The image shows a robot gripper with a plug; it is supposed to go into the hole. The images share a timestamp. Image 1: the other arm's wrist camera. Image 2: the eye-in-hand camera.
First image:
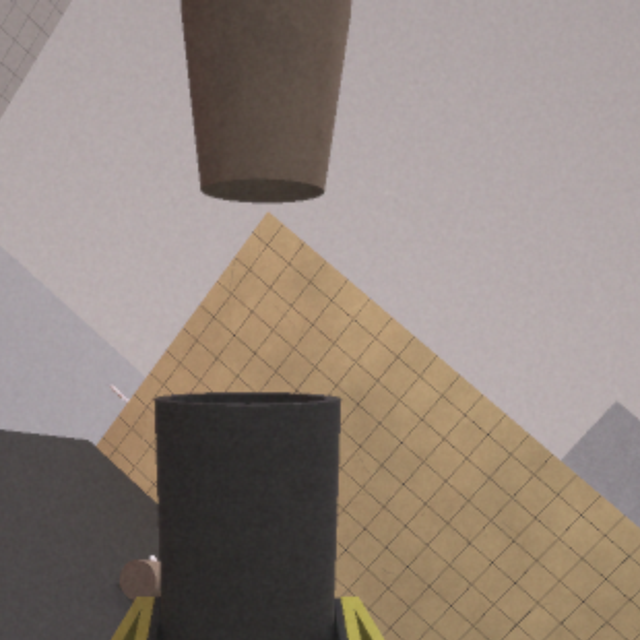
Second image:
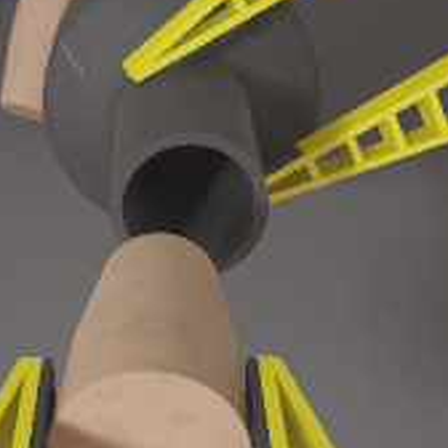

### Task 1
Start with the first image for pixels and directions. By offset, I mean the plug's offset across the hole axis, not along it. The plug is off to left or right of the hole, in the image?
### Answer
Right

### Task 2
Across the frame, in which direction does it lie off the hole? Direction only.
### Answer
right

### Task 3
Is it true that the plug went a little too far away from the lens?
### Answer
Yes

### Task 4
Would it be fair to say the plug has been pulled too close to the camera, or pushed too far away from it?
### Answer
pushed

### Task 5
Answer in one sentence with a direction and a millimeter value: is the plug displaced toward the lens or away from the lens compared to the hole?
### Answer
It is displaced 4 mm away from the lens.

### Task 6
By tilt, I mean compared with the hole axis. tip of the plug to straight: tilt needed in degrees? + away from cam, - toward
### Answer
+2°

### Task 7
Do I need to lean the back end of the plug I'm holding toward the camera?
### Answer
Yes.
